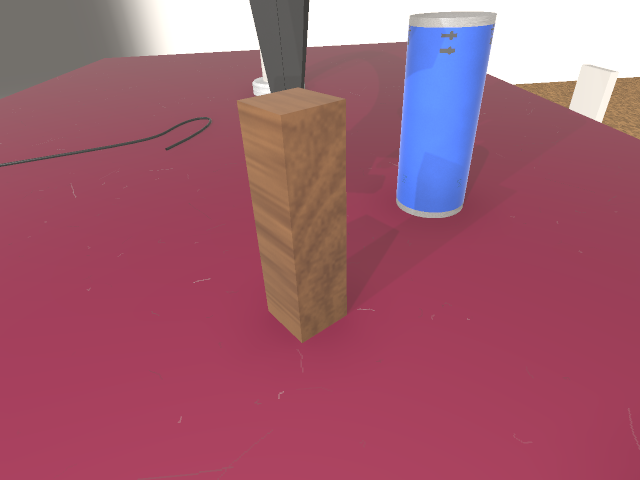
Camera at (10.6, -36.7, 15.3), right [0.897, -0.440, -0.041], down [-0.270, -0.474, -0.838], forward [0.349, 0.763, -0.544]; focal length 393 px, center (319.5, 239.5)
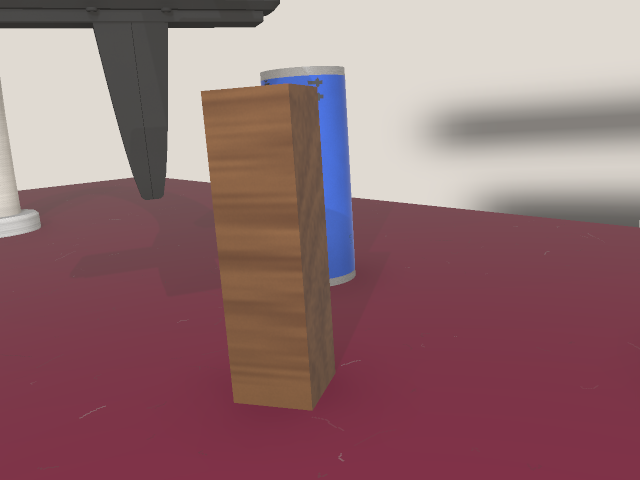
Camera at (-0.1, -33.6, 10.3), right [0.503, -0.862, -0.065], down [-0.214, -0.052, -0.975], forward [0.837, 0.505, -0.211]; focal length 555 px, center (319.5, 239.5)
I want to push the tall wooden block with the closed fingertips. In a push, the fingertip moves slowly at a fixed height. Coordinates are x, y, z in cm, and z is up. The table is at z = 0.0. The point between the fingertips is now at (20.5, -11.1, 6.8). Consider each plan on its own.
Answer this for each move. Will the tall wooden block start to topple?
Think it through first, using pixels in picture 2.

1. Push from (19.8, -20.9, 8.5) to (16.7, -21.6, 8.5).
Center of mass: (275, 246)
Path: (300, 165) to (271, 173)
The push is 8.5 cm up, and the edge of the base is 1.5 cm past the center of mass.
Tipping takes table friction over about 0.2, and most tables have more.
Answer: Yes.

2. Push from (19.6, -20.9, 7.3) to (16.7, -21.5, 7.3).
Center of mass: (275, 246)
Path: (299, 194) to (273, 205)
The push is 7.3 cm up, and the edge of the base is 1.5 cm past the center of mass.
Tipping takes table friction over about 0.2, and most tables have more.
Answer: Yes.
